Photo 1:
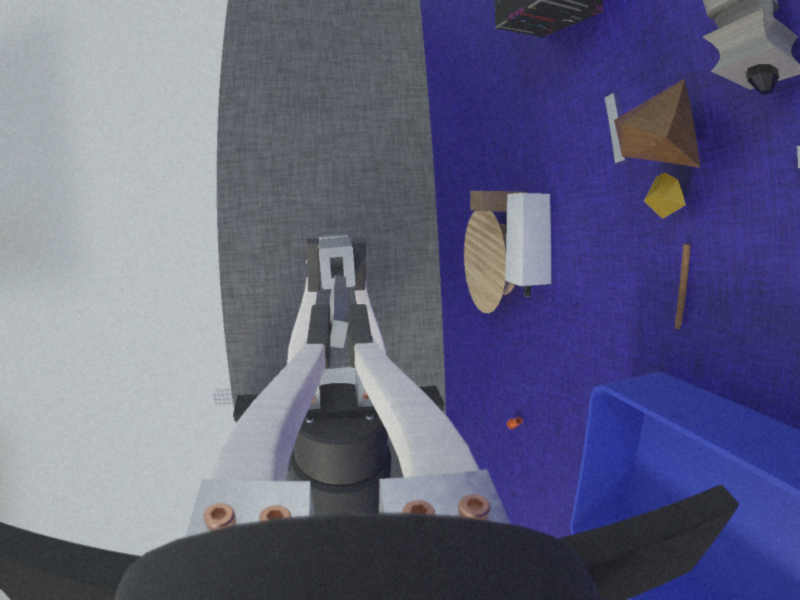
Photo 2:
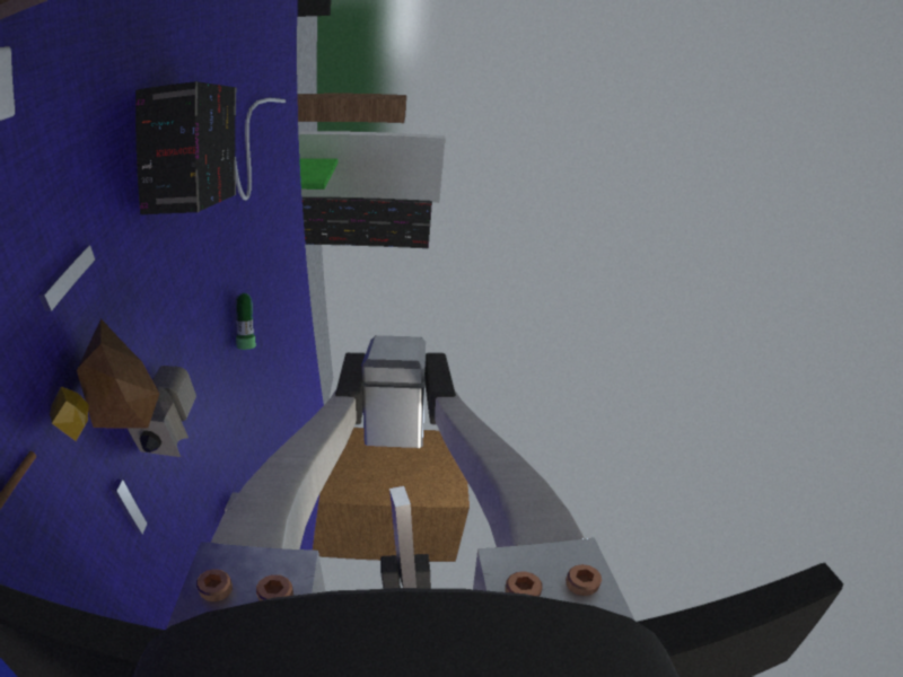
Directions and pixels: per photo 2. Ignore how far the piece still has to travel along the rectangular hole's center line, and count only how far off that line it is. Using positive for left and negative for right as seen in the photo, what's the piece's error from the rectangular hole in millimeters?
-1 mm
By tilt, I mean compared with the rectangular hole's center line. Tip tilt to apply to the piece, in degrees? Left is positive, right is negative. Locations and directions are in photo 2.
-2.8°
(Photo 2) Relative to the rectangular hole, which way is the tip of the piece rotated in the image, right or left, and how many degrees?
Left, 2.8 degrees
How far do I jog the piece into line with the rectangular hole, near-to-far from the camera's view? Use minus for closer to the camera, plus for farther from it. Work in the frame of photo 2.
-1 mm
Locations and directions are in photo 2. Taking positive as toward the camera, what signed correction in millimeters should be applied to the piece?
+1 mm
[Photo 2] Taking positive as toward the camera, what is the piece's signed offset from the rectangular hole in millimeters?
-1 mm
